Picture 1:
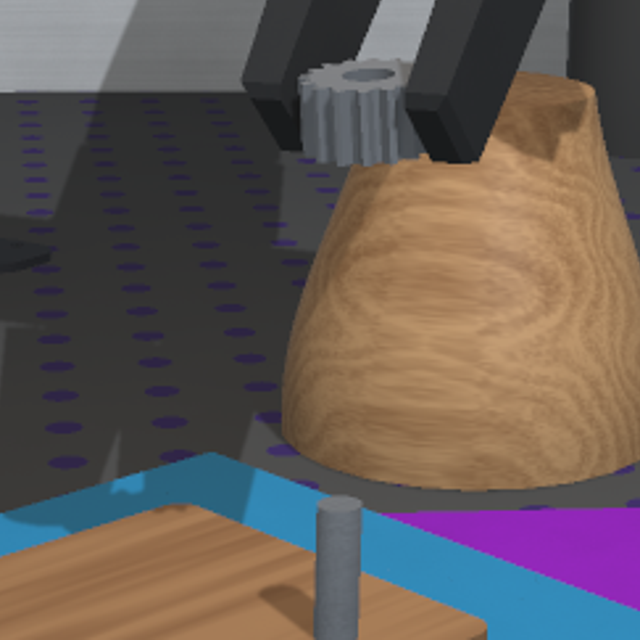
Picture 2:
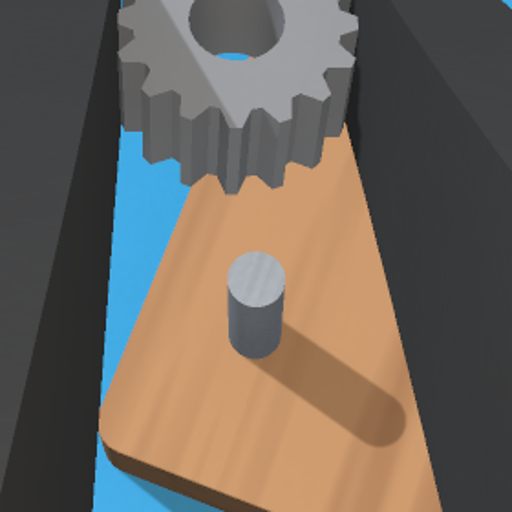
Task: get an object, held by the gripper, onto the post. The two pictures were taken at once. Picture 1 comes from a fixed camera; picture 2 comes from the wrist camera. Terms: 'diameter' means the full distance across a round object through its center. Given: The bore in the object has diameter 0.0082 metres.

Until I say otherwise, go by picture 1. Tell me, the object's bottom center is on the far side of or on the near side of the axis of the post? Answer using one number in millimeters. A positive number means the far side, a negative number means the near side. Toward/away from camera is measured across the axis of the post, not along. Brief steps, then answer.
Picture 1: bottom at (371, 147), post at (339, 503)
Picture 2: bottom at (232, 90), post at (256, 279)
Let g be the gap along the axis, d the offset away from picture 1's camera, and s the offset to the right in picture 1
s ≈ 3.3 mm
In picture 1 it looks 54.0 mm out along the axis: 0.94 g + 0.35 d = 54.0
In picture 2 it looks 16.8 mm out along the axis: 0.33 g - 0.83 d - 0.45 s = 16.8
Solving: g = 57.2 mm, d = 0.7 mm
Final answer: 0.7
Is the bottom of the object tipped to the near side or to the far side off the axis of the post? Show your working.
If it were straight, the object would be seen about 78° from end-on
It's seen about 74° from end-on
Its top leans 78 - 74 = 4° to the near side, so its bottom points to the far side
Final answer: far side
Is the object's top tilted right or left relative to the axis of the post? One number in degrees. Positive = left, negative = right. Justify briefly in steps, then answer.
Bottom at (371, 147)
10 mm back along its center line: (368, 84)
If it were straight, that would be at (373, 83)
The difference has a component of 4.9 px left
At about 6.52 px/mm, that's 4.9 / 6.52 = 0.8 mm
Its top leans asin(0.8 / 10) = 5° that way, so its bottom points right
Final answer: 5
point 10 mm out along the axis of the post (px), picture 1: (341, 442)
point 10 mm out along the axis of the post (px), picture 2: (257, 250)
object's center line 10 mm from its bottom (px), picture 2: (236, 30)
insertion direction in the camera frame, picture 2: [0.04, 0.49, 0.87]
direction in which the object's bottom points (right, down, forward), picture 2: [0.00, 0.57, 0.82]
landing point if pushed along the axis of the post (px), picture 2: (234, 294)
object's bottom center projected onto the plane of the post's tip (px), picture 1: (361, 502)
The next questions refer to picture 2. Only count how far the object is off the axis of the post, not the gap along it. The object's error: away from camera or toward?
Toward the camera.
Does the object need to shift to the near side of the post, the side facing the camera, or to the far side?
far
